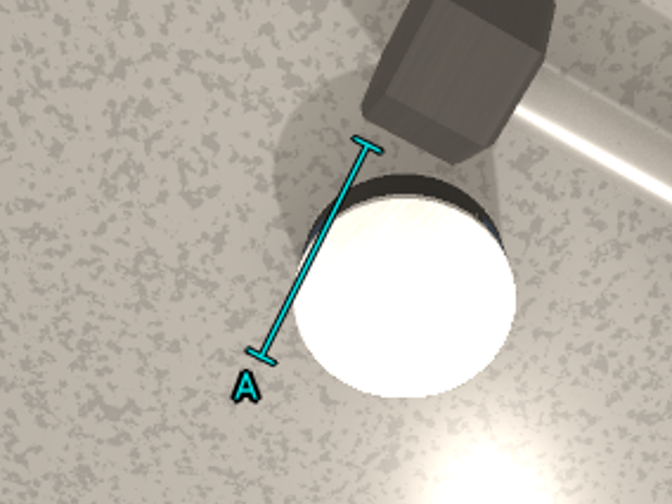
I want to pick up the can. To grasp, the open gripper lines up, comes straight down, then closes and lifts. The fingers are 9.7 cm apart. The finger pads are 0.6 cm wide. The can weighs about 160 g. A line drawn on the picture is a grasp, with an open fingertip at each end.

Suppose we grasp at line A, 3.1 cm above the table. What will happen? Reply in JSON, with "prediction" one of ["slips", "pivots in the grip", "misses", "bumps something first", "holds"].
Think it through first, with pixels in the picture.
Open fingertips: [261, 356] and [367, 144]
Way in: clear.
The fingers overlap it by 0.4 cm from their tips.
They meet a corner or a slope.
That's too steep for friction to hold.
Answer: {"prediction": "slips"}
